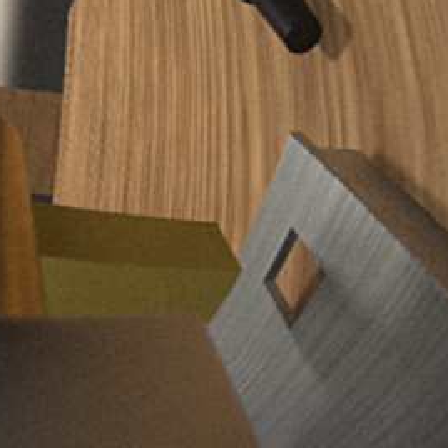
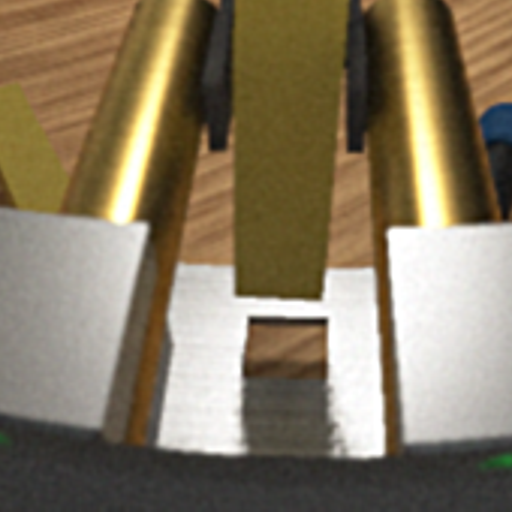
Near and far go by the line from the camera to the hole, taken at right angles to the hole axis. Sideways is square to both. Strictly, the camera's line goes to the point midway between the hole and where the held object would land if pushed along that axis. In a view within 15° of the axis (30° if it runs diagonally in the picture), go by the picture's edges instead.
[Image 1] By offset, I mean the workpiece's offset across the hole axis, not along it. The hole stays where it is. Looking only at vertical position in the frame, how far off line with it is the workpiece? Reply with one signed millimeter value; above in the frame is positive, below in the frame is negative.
+2.1 mm
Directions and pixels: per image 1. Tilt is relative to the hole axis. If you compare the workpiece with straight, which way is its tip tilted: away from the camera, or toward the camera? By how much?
Away from the camera, 2 degrees
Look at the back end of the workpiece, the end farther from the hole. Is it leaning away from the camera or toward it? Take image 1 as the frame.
Toward it
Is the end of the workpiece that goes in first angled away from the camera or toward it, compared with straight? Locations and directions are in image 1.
away
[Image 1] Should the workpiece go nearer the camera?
Yes
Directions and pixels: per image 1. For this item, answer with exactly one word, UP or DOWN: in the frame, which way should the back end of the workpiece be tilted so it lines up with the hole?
DOWN
